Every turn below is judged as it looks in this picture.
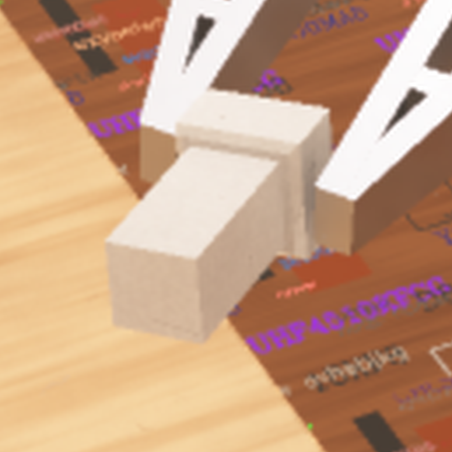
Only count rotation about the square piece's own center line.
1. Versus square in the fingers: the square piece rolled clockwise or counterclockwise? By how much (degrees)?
Counterclockwise, 11°
